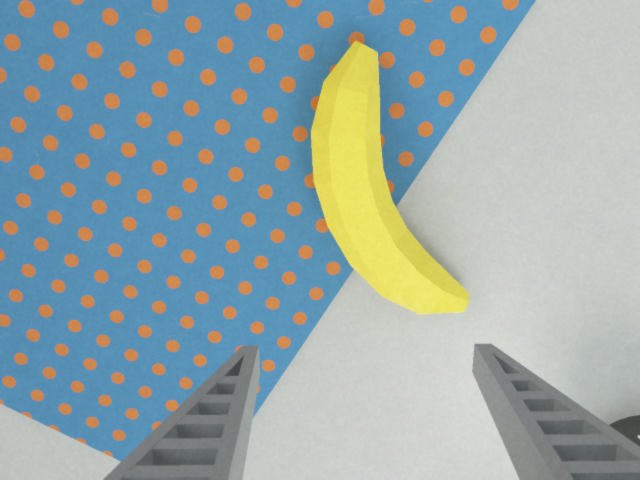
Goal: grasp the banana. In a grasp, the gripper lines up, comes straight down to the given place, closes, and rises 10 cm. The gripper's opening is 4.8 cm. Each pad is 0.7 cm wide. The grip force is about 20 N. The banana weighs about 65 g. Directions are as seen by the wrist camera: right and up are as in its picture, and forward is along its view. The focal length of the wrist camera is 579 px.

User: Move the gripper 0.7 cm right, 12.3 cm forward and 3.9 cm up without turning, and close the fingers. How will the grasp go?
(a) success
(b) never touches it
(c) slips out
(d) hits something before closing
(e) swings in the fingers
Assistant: c
